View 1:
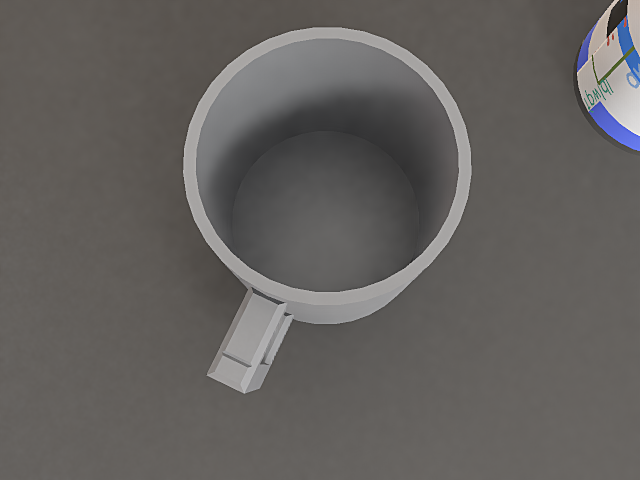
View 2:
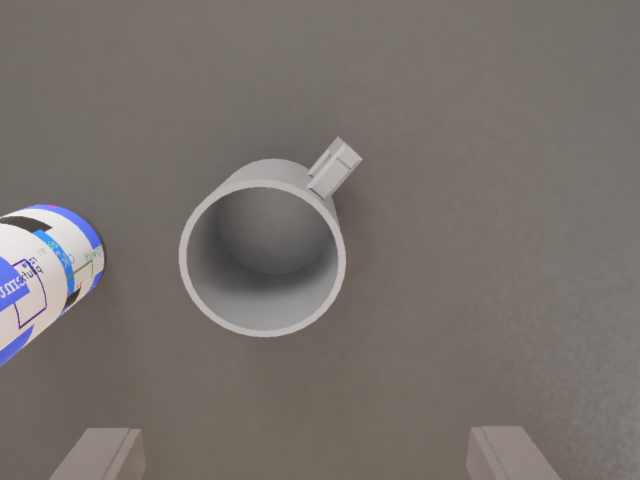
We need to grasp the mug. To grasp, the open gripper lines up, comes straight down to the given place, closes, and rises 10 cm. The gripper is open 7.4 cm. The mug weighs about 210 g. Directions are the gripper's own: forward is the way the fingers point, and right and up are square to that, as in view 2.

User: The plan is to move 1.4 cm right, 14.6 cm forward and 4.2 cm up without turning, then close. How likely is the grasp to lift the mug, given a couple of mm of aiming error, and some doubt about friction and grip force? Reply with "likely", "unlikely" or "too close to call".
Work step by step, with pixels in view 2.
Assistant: Open fingertips: (263, 172) and (409, 173)
Their height above the table: 6.1 cm
Way in: a finger hits the mug at (258, 186).
Answer: unlikely

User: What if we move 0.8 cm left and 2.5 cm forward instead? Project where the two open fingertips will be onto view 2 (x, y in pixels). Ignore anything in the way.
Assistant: (146, 384) and (410, 384)

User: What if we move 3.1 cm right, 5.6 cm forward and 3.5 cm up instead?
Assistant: (289, 234) and (515, 236)

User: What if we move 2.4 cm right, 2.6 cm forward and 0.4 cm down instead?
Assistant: (261, 393) and (517, 393)

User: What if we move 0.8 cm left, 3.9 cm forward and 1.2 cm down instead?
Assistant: (165, 392) and (399, 391)

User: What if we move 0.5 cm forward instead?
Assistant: (151, 432) and (460, 430)

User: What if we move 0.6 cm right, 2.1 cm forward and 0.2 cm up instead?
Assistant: (193, 387) and (465, 386)

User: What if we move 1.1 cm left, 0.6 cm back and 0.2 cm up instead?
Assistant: (81, 461) and (427, 459)
